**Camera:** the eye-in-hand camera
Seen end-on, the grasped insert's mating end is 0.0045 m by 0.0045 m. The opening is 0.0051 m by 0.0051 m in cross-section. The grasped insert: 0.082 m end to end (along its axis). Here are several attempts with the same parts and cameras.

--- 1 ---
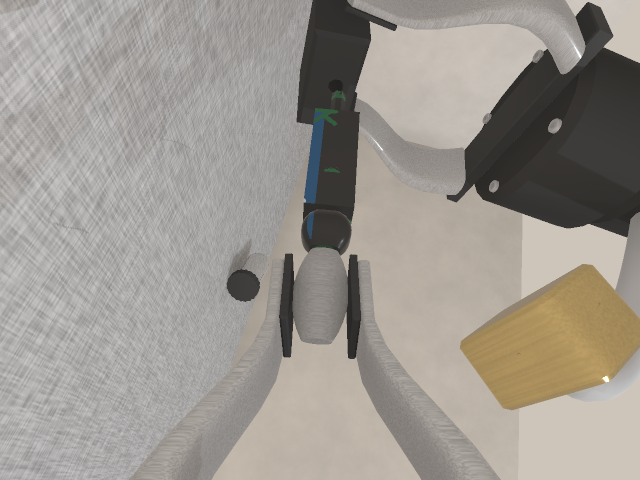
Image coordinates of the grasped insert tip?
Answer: [338, 95]
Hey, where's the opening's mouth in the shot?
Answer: [335, 86]
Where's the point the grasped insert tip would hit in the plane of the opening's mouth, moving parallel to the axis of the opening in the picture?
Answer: [338, 77]

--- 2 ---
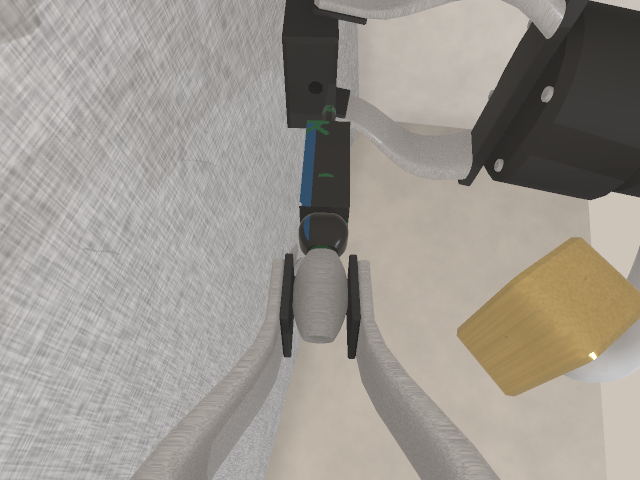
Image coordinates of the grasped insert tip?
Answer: [329, 110]
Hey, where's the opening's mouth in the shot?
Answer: [315, 87]
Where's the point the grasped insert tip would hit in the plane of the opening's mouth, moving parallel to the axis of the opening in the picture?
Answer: [329, 88]

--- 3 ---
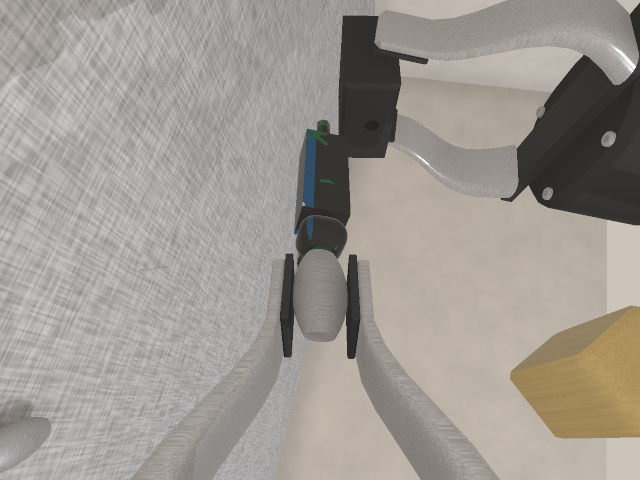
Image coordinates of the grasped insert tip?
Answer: [323, 124]
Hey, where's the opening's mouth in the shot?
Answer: [371, 125]
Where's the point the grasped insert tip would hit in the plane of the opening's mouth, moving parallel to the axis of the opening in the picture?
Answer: [323, 123]

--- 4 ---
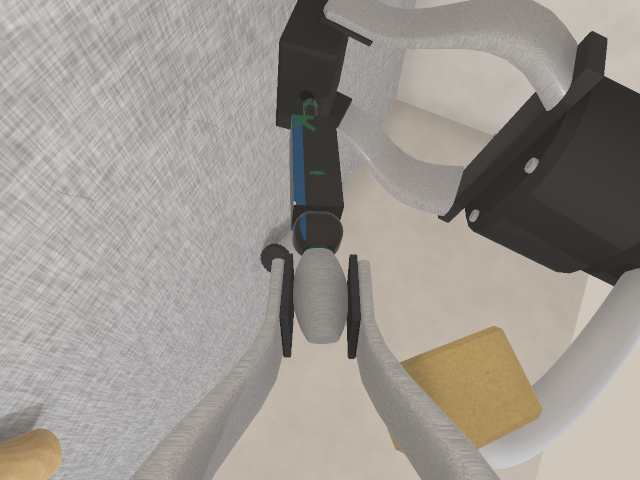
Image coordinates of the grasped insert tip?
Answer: [310, 103]
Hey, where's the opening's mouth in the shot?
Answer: [306, 96]
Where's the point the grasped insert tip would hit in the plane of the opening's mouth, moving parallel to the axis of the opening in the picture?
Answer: [313, 93]

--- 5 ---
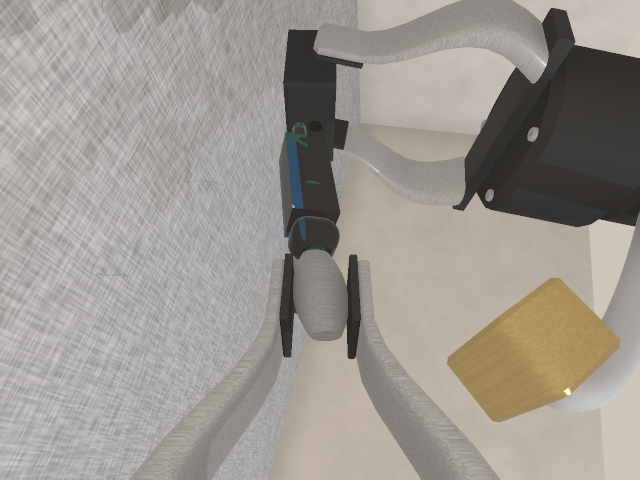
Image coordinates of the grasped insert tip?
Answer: [299, 127]
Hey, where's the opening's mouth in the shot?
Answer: [315, 126]
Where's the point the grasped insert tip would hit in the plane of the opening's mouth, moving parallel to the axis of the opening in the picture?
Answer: [300, 111]

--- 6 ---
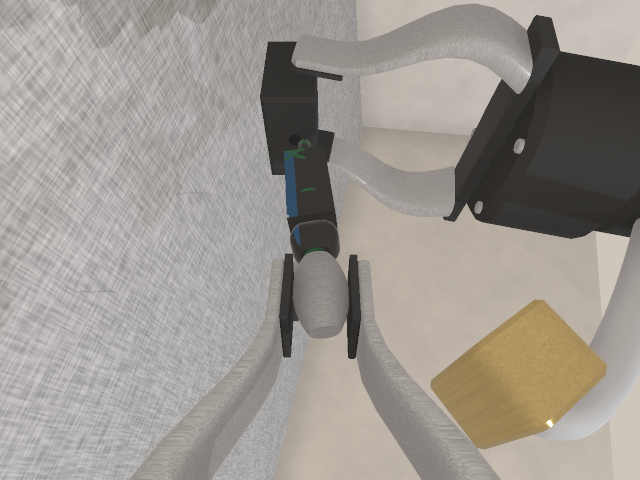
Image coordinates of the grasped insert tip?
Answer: [304, 144]
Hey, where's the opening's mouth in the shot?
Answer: [295, 140]
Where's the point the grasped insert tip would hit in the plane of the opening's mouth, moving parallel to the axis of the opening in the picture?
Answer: [304, 140]
